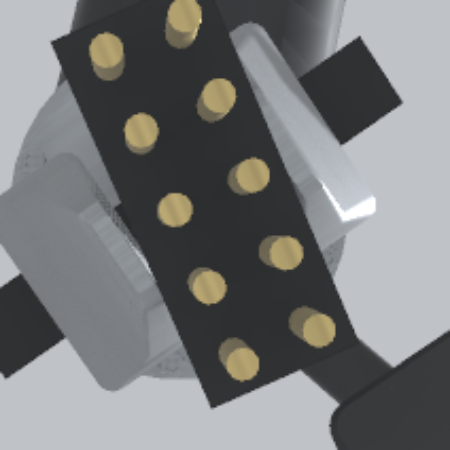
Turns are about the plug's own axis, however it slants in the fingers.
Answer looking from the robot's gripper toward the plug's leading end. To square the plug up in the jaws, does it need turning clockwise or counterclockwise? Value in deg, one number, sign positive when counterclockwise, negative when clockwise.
-11
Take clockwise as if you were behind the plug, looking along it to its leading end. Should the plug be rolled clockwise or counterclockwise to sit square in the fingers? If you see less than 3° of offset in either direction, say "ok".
clockwise
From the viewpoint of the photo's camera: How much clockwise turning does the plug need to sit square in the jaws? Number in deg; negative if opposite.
-11
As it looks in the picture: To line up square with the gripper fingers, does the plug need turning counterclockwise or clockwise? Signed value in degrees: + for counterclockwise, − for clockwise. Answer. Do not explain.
11
